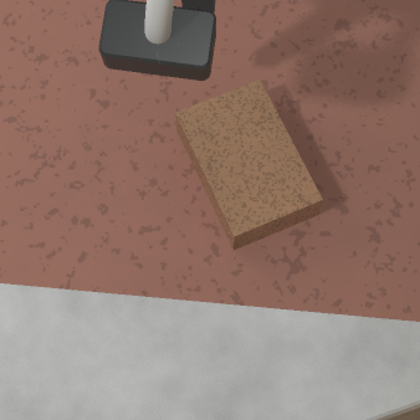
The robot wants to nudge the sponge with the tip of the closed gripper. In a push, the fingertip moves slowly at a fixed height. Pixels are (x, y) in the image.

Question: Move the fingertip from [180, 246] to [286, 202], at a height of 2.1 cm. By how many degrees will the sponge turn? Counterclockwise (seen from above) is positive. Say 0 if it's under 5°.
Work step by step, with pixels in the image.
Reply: In the image, it goes mostly right.
The center of mass is at [247, 163].
The push's line passes below the center of mass.
Pushing right, below the center of mass, turns it counterclockwise.
Answer: 37
